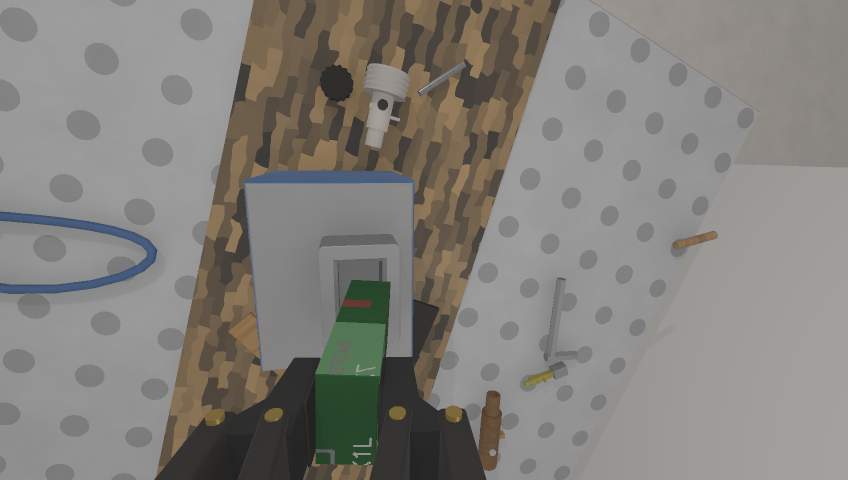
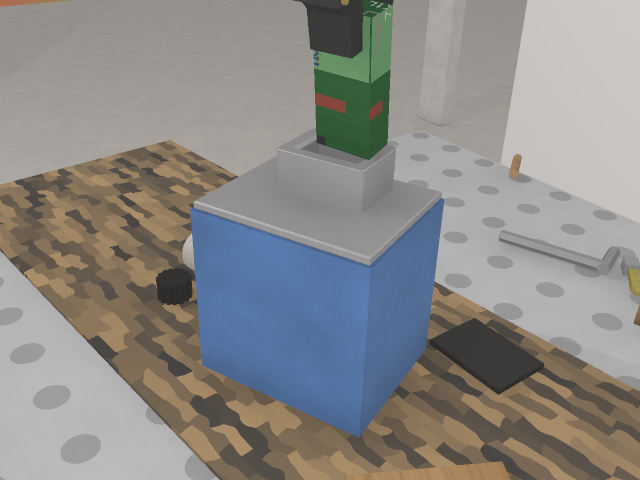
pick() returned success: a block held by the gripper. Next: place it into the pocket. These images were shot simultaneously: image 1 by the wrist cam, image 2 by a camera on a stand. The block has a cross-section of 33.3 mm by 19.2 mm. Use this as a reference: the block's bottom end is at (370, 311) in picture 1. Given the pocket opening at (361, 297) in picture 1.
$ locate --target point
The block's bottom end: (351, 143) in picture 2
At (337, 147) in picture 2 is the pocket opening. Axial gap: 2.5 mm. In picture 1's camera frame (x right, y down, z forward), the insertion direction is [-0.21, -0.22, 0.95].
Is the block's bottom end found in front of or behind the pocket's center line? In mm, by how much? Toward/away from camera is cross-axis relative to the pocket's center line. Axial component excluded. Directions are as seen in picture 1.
Behind, 7 mm
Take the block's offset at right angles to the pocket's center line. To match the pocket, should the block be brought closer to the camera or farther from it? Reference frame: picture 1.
Closer
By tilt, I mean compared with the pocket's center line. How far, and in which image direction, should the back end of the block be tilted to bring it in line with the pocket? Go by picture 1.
10° to the right
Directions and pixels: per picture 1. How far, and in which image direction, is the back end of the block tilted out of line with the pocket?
10° to the left
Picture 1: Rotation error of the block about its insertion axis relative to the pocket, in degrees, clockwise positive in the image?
+3
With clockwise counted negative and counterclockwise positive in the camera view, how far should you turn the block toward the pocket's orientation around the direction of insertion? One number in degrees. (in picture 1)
+3°
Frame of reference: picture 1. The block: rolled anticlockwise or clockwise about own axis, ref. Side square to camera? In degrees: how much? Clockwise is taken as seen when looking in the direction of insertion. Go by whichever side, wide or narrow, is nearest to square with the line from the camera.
Anticlockwise, 9 degrees
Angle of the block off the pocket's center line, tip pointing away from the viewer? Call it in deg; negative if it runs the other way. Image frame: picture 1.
-1
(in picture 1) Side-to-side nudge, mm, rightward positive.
-3 mm
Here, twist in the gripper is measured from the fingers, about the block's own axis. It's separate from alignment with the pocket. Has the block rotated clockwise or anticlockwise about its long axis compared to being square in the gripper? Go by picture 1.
Clockwise
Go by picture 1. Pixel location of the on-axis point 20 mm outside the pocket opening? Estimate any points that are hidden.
(363, 313)
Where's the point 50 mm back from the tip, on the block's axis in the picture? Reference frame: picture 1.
(357, 370)
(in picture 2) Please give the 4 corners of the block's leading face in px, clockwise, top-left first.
(316, 143), (336, 128), (387, 144), (369, 160)
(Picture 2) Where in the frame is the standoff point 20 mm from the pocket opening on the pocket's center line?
(338, 112)
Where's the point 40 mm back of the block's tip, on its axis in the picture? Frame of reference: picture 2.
(352, 75)
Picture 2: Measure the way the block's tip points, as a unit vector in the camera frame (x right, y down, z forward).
[0.02, 0.79, 0.62]
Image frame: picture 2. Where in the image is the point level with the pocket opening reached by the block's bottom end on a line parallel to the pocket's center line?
(351, 148)
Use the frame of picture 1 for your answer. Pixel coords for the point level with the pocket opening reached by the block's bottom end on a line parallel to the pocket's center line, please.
(369, 309)
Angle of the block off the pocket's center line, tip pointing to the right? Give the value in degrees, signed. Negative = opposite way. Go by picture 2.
2
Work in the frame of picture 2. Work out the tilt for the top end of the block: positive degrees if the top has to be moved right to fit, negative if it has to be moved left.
+2°
